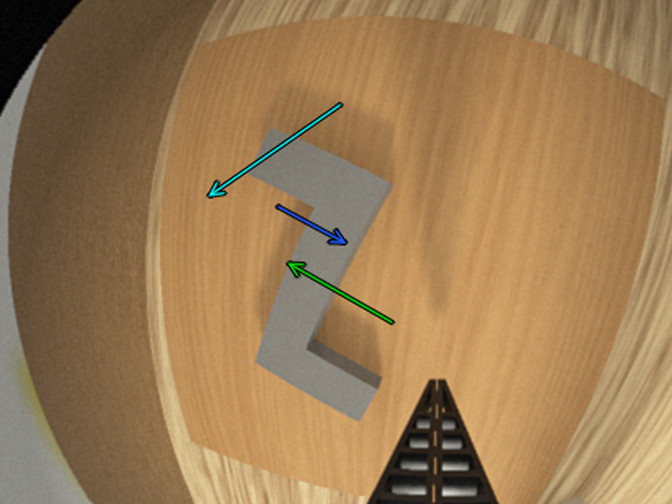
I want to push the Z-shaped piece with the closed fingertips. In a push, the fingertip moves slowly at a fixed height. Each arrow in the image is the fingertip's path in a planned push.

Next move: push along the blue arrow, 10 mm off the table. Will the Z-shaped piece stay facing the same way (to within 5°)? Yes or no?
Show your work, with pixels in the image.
The push goes from (278, 206) to (344, 242).
In the image, it goes mostly right.
The center of mass is at (313, 279).
The push's line passes above the center of mass.
Pushing right, above the center of mass, turns it clockwise.
Answer: No
